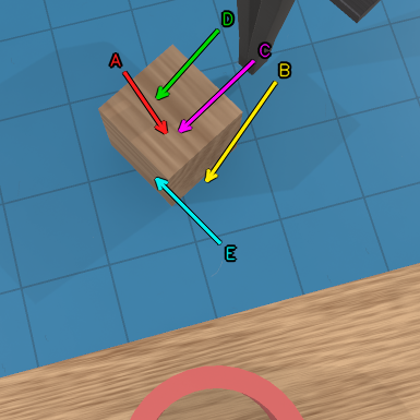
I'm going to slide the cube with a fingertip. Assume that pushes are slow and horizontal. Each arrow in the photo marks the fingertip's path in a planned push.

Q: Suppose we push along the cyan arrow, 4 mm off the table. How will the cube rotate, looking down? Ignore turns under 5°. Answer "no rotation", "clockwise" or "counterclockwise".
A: clockwise
